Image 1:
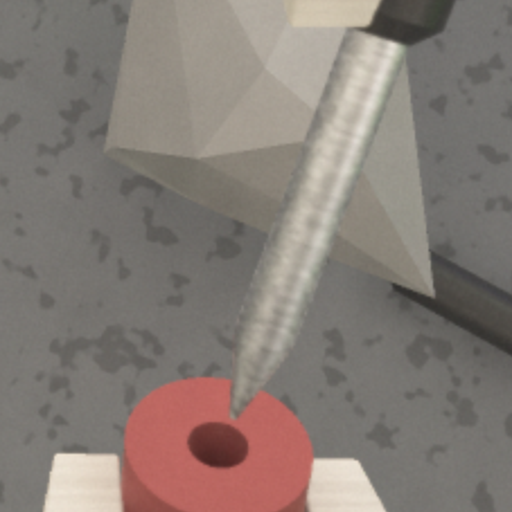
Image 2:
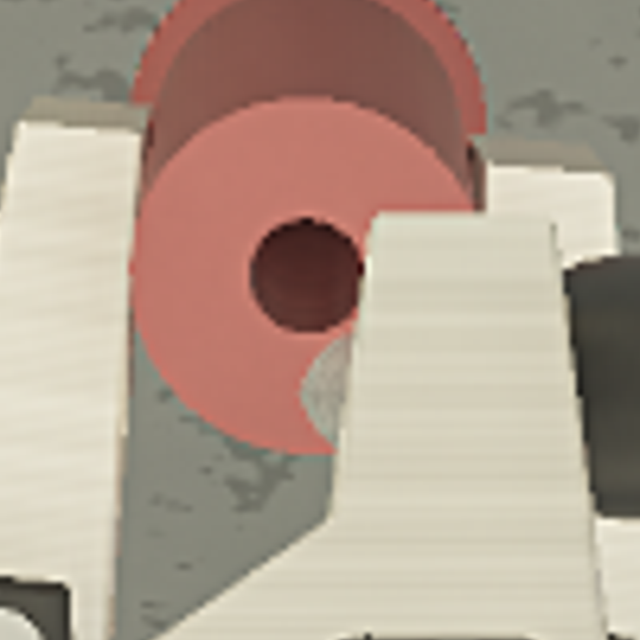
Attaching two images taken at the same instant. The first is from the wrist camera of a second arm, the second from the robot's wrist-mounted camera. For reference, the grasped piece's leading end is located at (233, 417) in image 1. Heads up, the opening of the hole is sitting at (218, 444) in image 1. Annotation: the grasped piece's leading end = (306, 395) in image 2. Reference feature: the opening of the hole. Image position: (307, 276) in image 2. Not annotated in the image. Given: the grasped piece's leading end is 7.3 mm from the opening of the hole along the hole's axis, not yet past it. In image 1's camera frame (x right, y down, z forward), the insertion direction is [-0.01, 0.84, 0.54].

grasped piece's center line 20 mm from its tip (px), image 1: (311, 212)
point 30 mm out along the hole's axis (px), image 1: (252, 189)
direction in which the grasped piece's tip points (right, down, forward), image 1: [-0.30, 0.93, 0.20]
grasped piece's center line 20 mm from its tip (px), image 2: (454, 391)
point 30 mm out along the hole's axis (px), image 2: (307, 495)
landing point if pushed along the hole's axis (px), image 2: (307, 346)
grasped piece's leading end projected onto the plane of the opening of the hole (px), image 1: (225, 473)

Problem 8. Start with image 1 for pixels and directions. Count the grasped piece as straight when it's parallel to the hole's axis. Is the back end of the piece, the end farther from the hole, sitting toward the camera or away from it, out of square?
Away from it

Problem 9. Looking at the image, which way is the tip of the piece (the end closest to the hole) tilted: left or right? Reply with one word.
left

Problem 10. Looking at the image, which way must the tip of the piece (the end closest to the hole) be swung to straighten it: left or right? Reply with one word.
right

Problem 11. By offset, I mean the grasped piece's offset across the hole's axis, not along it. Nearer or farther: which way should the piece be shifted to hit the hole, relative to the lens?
Farther
